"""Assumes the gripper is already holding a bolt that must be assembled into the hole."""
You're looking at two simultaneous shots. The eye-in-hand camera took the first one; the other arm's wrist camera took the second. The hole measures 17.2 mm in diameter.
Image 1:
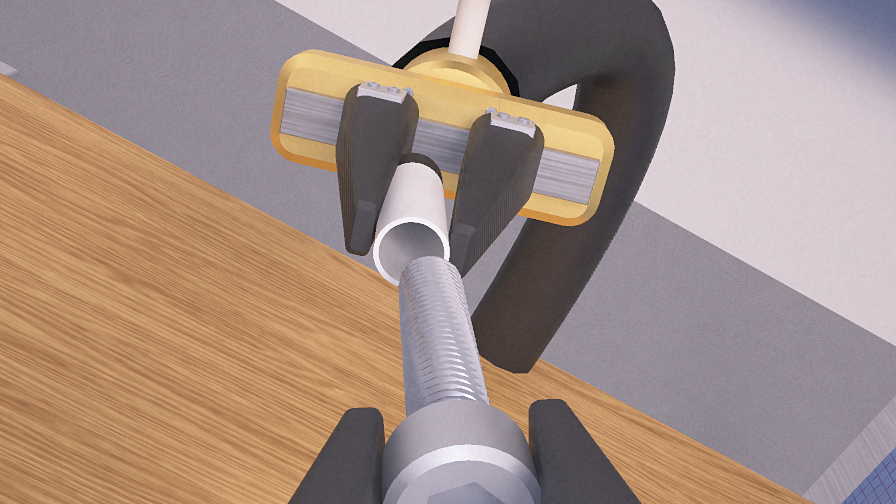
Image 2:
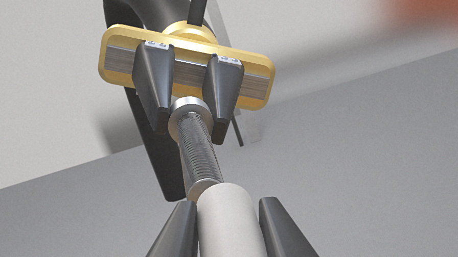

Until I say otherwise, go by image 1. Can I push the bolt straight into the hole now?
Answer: Not yet. Tilt the bolt's tail end 2 degrees left, pivoting on its tip. Move the bolt 5 mm left and 4 mm to the near side. Then guide it straight in.
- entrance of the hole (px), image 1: (411, 253)
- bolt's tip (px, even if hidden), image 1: (429, 284)
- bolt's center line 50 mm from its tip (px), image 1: (444, 382)
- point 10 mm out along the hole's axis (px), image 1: (411, 267)
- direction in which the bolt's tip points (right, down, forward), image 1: [-0.08, -0.35, 0.93]
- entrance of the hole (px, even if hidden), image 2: (224, 208)
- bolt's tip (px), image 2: (207, 197)
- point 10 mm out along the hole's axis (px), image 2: (221, 194)
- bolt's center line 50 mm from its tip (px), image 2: (195, 145)
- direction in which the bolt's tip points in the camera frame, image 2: [0.16, 0.36, -0.92]
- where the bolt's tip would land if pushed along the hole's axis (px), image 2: (209, 215)
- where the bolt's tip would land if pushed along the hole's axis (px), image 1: (429, 265)
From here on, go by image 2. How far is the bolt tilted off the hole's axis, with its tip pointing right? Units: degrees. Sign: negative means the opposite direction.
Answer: 2
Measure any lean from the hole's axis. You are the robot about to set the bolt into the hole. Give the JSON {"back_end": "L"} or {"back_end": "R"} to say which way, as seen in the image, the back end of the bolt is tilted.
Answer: {"back_end": "L"}
